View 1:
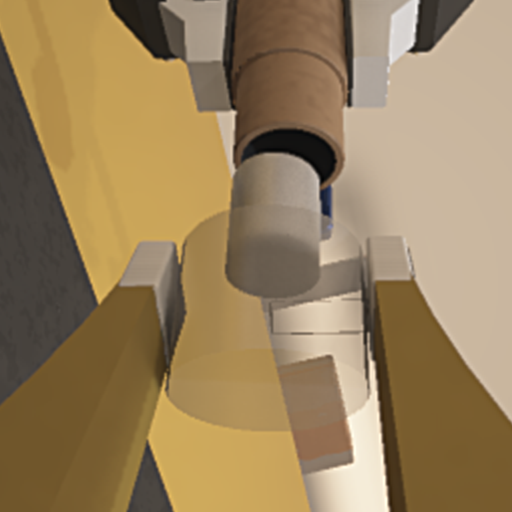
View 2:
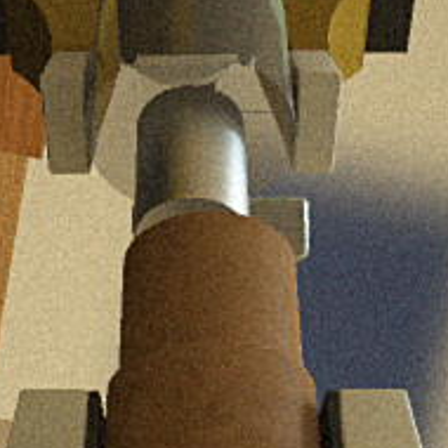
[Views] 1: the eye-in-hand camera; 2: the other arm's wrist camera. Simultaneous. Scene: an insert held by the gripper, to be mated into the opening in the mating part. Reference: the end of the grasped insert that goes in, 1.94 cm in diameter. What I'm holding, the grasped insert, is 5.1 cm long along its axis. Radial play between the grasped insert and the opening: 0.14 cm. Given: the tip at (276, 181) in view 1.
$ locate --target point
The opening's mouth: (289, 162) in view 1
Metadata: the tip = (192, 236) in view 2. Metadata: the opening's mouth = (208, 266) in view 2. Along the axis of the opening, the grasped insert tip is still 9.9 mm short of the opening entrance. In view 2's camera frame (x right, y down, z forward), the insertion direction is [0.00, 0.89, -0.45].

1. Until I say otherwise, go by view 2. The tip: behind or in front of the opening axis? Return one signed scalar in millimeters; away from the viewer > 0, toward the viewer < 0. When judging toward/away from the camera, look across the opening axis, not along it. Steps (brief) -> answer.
Tip at (192, 236), opening at (208, 266)
Gap along the axis ≈ 9.9 mm
Pushed straight in, it lands at (192, 285)
Its miss has a component of 18.6 px away from the viewer
Scale that way ≈ 3.82 px/mm
Offset = 18.6 / 3.82 = 4.9 mm
So: +4.9
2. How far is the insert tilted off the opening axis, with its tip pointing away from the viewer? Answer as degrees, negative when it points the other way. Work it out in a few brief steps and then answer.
Tip at (192, 236)
50 mm back along its center line: (189, 35)
If it were straight, that would be at (191, 32)
The difference has a component of 2.9 px away from the viewer
At about 4.48 px/mm, that's 2.9 / 4.48 = 0.6 mm
Its tail end leans asin(0.6 / 50) = 1° that way, so its tip points toward the viewer
So: -1
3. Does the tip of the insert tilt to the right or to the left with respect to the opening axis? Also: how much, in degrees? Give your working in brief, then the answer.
Tip at (192, 236)
50 mm back along its center line: (189, 35)
If it were straight, that would be at (191, 32)
The difference has a component of 2.1 px to the left
At about 5.14 px/mm, that's 2.1 / 5.14 = 0.4 mm
Its tail end leans asin(0.4 / 50) = 0° that way
So: 0°
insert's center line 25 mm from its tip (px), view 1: (272, 275)
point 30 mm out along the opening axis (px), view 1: (288, 269)
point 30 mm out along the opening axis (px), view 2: (206, 125)
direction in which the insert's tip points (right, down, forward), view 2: [0.01, 0.89, -0.46]
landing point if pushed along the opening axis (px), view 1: (276, 148)
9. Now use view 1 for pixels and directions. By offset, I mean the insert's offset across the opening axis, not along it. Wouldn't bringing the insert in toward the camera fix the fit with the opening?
No
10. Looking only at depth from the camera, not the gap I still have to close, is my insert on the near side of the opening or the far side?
It's on the near side.
